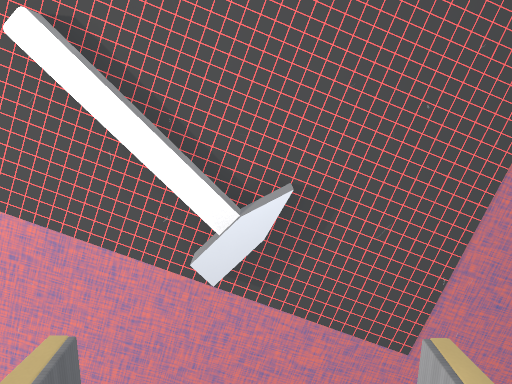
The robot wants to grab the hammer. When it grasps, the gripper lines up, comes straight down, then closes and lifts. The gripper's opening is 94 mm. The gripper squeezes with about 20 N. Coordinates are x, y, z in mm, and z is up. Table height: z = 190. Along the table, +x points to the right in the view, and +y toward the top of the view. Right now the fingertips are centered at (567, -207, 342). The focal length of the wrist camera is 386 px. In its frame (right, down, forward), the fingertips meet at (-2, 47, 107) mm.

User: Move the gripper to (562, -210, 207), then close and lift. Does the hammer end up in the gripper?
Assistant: Yes.

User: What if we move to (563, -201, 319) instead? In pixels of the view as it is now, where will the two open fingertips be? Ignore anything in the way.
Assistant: (98, 300) and (382, 303)

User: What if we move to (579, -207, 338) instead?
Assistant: (127, 350) and (454, 352)

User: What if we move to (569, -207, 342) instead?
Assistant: (88, 359) and (427, 361)

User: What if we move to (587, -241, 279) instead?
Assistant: (193, 337) and (400, 338)

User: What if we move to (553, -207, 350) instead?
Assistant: (12, 379) and (378, 381)

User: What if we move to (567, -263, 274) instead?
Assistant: (153, 372) and (348, 373)
